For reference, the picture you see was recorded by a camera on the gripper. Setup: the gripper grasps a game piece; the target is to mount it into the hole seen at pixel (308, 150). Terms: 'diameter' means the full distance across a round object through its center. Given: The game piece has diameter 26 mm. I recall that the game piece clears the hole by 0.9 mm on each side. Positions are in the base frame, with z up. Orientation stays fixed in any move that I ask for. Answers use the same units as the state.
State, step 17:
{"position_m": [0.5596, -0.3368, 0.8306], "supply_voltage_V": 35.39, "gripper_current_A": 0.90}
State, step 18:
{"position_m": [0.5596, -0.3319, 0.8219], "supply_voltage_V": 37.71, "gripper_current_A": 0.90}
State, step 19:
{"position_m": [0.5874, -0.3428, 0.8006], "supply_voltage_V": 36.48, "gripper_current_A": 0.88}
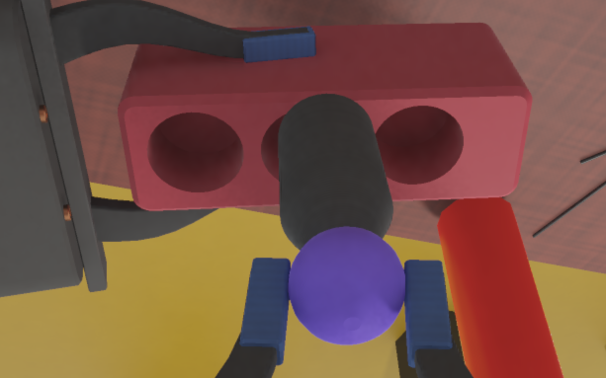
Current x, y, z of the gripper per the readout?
[0.5874, -0.3428, 0.8006]
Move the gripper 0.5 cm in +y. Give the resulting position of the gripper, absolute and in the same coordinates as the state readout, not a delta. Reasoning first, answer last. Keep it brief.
Now at [0.5874, -0.3428, 0.8006]
Move by [0.0000, 0.0050, 0.0000]
x: 0.5874 + 0.0000 = 0.5874
y: -0.3428 + 0.0050 = -0.3378
z: 0.8006 + 0.0000 = 0.8006
Answer: [0.5874, -0.3378, 0.8006]
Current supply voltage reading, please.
36.48 V
